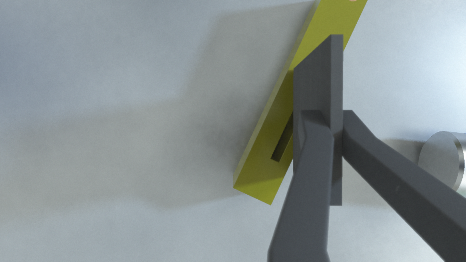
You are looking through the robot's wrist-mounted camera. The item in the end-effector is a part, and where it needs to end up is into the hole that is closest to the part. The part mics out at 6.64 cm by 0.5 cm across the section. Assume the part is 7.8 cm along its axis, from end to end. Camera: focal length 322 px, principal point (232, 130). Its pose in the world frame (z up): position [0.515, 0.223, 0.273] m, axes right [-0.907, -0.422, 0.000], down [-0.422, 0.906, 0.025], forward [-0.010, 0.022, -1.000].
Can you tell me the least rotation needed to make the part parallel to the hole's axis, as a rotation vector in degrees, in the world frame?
[0, 0, 0]

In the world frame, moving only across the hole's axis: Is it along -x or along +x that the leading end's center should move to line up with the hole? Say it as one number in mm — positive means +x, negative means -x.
1.9

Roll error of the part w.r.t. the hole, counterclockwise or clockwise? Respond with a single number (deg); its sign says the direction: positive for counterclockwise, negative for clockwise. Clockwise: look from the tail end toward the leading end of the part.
25

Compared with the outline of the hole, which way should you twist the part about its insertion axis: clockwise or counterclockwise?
Twist it clockwise.

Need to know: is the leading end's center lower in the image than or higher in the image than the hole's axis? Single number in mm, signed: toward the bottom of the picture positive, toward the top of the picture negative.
5.9

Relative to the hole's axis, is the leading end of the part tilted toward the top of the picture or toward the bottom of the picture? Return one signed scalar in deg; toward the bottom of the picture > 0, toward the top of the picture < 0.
0
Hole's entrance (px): (297, 112)
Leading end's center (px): (297, 121)
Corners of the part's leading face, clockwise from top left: (293, 68), (301, 68), (300, 174), (292, 174)
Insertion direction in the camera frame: [0.00, -0.02, 1.00]

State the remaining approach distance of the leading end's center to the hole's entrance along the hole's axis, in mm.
Unclear when looking along the axis: about 0 to 15 mm. A side view would help.
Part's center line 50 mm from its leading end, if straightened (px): (318, 121)
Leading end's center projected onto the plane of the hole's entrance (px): (296, 121)
